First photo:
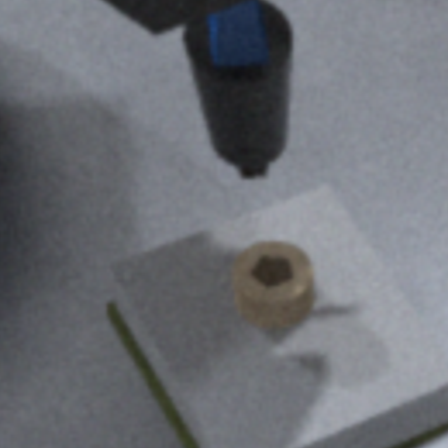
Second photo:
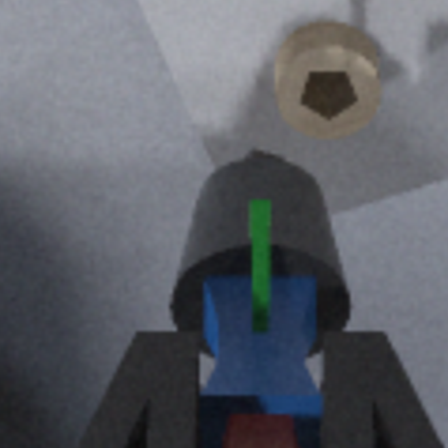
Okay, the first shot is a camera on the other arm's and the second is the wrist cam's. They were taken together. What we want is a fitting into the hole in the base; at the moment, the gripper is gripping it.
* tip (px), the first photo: [252, 166]
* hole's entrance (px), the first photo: [272, 271]
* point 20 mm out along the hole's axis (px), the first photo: [262, 145]
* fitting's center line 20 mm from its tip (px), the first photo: [237, 26]
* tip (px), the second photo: [260, 170]
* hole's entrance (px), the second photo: [328, 93]
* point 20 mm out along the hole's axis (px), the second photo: [337, 220]
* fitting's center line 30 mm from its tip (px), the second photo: [260, 409]
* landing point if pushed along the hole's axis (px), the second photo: [260, 104]
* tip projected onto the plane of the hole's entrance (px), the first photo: [258, 233]

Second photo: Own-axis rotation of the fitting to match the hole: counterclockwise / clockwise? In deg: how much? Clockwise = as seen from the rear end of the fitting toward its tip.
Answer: counterclockwise, 20°

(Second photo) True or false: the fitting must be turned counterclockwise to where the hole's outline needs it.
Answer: True

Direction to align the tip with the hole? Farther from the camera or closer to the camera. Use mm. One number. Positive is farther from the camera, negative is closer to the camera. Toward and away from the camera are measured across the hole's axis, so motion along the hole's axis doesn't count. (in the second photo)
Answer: -1

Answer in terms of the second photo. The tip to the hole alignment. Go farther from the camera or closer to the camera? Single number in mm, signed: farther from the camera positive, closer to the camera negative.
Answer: -1

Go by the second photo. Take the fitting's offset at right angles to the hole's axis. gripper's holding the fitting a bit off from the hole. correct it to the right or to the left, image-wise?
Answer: to the right

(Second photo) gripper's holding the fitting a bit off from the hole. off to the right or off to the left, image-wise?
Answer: to the left

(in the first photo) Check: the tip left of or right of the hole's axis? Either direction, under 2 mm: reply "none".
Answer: none

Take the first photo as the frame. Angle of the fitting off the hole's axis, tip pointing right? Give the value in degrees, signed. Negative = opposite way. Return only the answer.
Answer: 1
